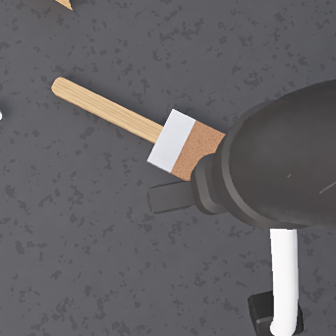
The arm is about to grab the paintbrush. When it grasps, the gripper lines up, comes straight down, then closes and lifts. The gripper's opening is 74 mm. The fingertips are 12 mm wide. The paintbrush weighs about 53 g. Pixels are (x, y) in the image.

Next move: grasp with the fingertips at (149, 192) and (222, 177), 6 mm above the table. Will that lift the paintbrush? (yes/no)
no
